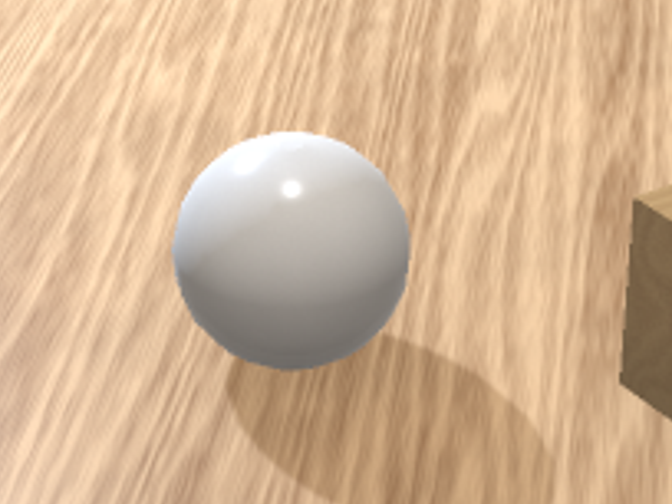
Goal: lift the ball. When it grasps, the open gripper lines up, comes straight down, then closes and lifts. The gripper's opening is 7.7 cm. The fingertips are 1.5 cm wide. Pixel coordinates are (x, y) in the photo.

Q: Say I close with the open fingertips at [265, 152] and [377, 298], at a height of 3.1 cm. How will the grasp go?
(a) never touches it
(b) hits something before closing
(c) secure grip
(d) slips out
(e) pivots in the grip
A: c
